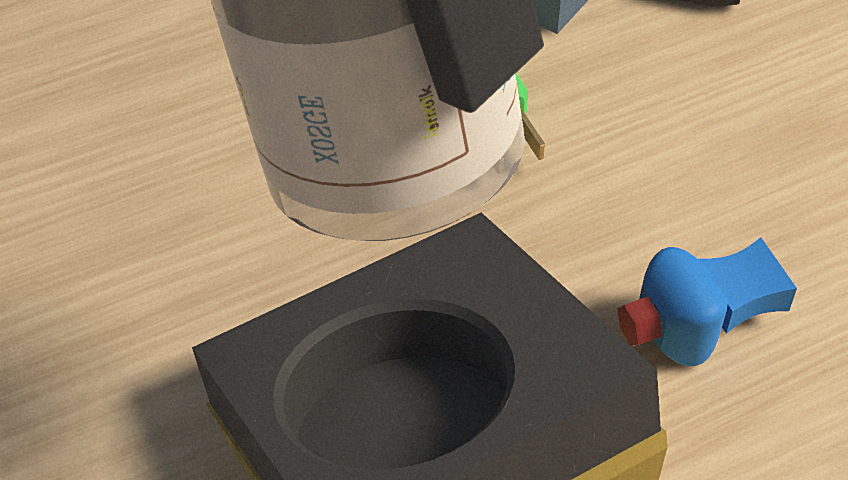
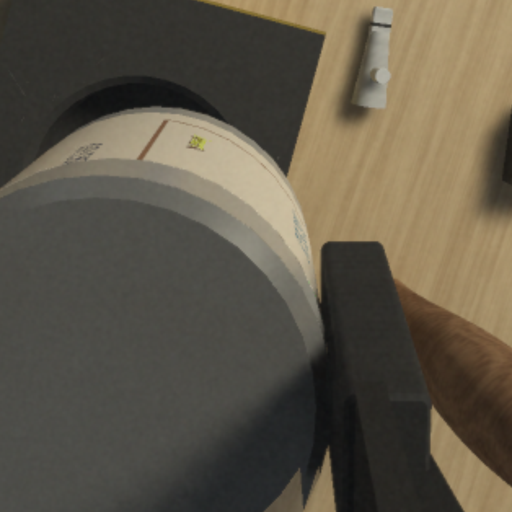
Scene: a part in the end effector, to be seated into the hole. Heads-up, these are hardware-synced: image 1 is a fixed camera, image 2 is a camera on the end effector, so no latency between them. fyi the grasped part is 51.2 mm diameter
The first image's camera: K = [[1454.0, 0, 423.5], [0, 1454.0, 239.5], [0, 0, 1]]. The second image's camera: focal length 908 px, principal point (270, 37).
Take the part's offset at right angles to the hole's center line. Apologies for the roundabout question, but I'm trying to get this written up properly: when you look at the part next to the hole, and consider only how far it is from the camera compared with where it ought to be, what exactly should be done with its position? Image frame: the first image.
Move it farther from the camera
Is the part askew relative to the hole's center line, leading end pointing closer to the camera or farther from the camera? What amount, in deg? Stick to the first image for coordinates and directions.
Farther, 2.6°
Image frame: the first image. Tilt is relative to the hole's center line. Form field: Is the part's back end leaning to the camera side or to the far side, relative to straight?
The back end leans 2.6° to the camera side.
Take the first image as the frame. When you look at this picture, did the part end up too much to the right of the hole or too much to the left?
right
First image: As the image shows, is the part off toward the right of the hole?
Yes
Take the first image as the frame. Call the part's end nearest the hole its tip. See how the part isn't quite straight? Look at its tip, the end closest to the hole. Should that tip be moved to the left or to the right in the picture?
Left
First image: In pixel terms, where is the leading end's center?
(396, 161)
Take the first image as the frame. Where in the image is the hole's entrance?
(393, 378)
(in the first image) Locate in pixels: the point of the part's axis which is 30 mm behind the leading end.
(367, 33)
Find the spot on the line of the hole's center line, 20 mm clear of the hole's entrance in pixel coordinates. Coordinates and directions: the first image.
(379, 313)
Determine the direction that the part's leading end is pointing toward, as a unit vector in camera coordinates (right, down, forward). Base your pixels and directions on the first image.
[0.17, 0.75, 0.64]
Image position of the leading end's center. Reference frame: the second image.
(159, 253)
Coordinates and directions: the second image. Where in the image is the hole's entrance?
(135, 190)
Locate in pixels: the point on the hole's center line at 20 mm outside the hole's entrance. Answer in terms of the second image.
(120, 207)
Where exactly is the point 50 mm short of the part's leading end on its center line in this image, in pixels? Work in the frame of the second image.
(109, 384)
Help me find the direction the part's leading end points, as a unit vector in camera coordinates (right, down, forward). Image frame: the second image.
[-0.01, -0.07, 1.00]
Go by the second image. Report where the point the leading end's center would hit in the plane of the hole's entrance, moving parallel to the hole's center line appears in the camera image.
(195, 185)
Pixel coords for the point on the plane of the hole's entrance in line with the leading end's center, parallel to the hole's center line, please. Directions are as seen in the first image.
(443, 402)
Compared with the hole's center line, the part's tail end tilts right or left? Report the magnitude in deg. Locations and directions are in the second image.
Right, 1.0°
